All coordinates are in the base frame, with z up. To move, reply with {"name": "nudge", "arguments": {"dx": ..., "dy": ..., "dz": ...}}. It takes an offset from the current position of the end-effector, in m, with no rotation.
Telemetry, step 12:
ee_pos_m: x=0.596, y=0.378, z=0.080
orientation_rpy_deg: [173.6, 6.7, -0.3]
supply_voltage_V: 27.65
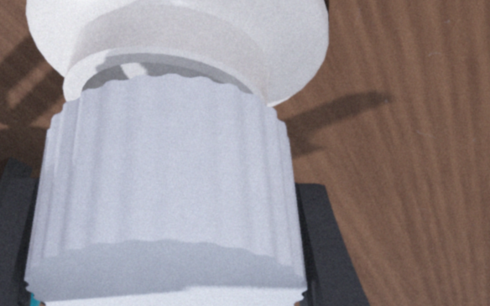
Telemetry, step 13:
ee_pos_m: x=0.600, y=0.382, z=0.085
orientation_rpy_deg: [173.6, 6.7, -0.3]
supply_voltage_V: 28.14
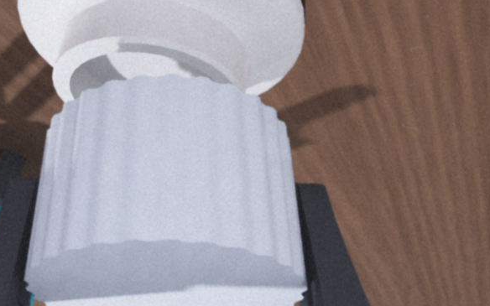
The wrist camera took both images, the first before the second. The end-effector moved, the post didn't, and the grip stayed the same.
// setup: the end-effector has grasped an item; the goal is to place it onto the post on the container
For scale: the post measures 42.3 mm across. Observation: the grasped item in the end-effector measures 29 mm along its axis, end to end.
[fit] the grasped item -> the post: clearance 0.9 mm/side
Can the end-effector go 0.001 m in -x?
{"name": "nudge", "arguments": {"dx": -0.001, "dy": 0.000, "dz": 0.000}}
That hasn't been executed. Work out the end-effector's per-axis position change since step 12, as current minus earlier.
x=0.004, y=0.004, z=0.005
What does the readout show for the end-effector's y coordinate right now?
0.382
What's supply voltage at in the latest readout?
28.14 V
